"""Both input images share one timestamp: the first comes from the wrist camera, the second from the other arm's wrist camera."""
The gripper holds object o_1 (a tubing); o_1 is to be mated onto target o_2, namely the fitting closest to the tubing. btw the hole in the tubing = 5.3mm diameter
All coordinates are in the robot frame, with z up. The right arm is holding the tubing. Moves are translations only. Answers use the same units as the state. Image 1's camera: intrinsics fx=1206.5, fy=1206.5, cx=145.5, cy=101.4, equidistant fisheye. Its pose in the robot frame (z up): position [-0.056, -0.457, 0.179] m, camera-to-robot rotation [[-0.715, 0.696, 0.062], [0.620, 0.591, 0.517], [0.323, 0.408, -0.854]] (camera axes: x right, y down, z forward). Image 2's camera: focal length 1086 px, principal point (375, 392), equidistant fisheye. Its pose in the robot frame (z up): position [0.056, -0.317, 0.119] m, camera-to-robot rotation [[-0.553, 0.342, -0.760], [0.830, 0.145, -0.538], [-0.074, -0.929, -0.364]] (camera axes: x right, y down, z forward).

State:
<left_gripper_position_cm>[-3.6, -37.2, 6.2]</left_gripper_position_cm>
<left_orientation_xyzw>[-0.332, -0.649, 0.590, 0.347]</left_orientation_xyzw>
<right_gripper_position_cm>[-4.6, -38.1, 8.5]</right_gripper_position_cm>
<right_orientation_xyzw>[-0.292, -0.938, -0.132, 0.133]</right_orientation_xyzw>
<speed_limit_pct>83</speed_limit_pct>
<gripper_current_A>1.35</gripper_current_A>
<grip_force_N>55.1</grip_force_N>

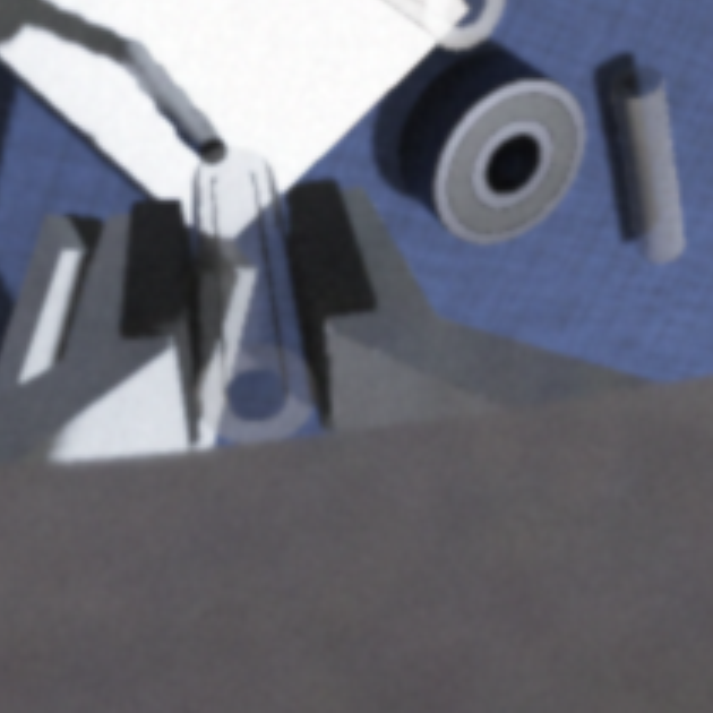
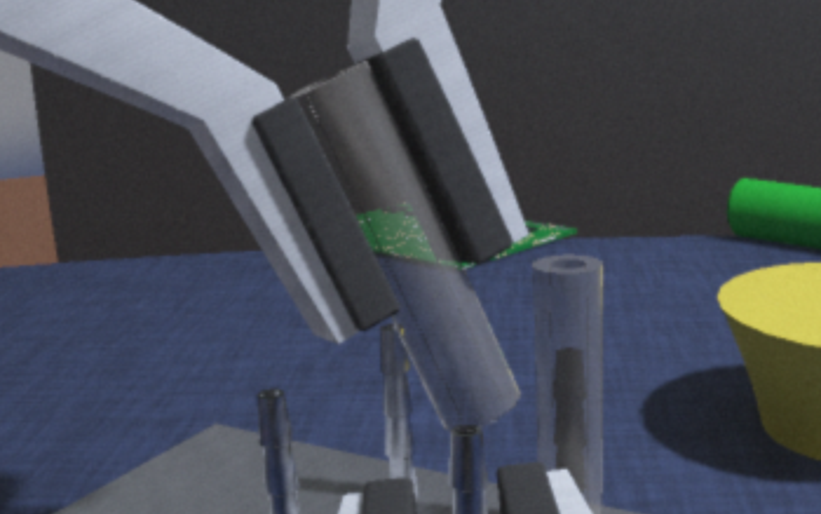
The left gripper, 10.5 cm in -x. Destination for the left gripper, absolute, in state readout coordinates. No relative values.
[-14.1, -37.2, 6.2]
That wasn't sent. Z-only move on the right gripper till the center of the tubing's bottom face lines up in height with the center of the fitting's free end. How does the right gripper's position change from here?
[0.0, 0.0, -0.3]
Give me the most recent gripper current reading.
1.35 A
